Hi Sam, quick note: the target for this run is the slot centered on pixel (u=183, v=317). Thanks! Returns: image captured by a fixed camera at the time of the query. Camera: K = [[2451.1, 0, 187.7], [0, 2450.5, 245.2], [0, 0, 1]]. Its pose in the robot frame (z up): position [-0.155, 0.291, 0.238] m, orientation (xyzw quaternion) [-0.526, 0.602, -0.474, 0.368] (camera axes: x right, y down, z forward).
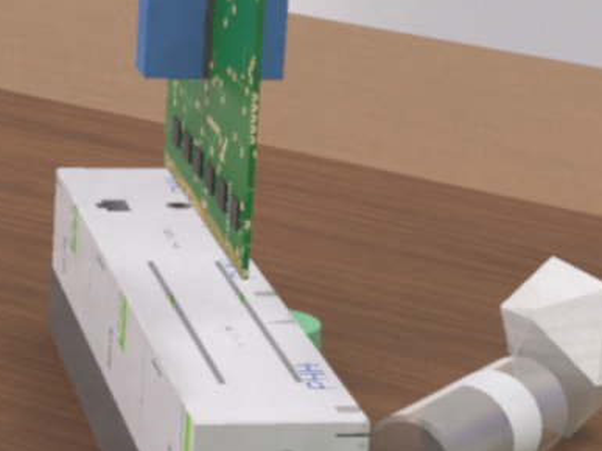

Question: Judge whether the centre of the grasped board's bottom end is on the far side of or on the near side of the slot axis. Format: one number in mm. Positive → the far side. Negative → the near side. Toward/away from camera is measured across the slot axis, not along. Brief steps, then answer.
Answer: Leading end at (202, 217), slot at (183, 317)
Gap along the axis ≈ 29.2 mm
Pushed straight in, it lands at (195, 333)
Its miss has a component of 15.0 px to the near side
Scale that way ≈ 1.27 px/mm
Offset = 15.0 / 1.27 = 11.8 mm
=> -11.8

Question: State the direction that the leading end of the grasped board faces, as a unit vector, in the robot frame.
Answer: [0.01, -0.01, -1.00]

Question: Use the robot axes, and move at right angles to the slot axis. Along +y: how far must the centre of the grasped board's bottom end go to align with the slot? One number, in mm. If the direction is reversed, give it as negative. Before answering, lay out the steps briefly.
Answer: Move right ≈ -3.2 mm, along [-0.19, -0.98, 0.00]
Move to the far side ≈ 11.9 mm, along [0.98, -0.19, 0.00]
y: -3.2 × -0.98 + 11.9 × -0.19 = 0.9 mm
=> 0.9

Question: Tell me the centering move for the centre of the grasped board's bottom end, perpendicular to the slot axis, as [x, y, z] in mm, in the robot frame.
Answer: [12.3, 0.9, 0.0]

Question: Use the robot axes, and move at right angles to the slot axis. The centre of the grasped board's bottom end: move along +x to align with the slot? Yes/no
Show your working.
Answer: Move right ≈ -3.2 mm, along [-0.19, -0.98, 0.00]
Move to the far side ≈ 11.9 mm, along [0.98, -0.19, 0.00]
x: -3.2 × -0.19 + 11.9 × 0.98 = 12.3 mm
=> Yes

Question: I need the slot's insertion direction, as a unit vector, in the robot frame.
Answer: [0.00, 0.00, -1.00]

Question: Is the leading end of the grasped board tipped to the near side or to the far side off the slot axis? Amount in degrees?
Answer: Far side, 1°

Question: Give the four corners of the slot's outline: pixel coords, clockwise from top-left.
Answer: (147, 263), (154, 263), (225, 380), (216, 380)

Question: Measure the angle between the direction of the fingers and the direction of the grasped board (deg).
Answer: 1°

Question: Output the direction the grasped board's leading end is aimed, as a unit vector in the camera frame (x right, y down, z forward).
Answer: [-0.05, 0.96, 0.29]

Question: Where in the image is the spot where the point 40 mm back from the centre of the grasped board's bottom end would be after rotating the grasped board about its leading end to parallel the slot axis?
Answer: (212, 53)

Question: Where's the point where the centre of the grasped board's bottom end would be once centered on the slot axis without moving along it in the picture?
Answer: (190, 203)

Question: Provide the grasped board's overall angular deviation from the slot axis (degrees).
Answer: 1°
